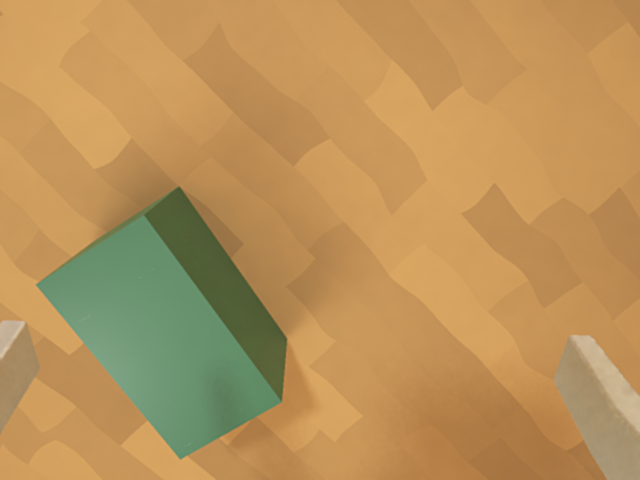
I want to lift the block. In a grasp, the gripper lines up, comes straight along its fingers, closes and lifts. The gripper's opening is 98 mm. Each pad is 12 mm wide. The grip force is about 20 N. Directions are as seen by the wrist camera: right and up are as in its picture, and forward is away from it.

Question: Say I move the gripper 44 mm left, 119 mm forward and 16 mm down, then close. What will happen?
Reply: It's held firmly, and lifts cleanly.
